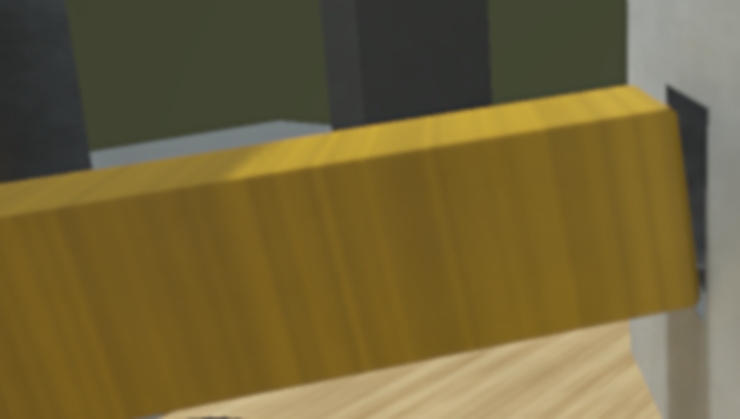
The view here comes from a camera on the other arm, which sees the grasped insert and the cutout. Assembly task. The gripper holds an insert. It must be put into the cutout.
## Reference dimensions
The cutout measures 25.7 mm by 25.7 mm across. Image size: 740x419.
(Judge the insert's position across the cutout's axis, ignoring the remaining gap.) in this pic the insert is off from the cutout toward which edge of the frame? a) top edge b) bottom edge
a
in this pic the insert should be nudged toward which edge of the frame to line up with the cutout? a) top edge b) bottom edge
b
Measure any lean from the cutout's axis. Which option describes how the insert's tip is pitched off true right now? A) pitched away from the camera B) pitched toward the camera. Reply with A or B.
B
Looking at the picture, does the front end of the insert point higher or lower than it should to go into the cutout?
higher
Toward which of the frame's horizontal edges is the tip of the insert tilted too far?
Toward the top edge
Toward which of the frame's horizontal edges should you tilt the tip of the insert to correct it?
Toward the bottom edge
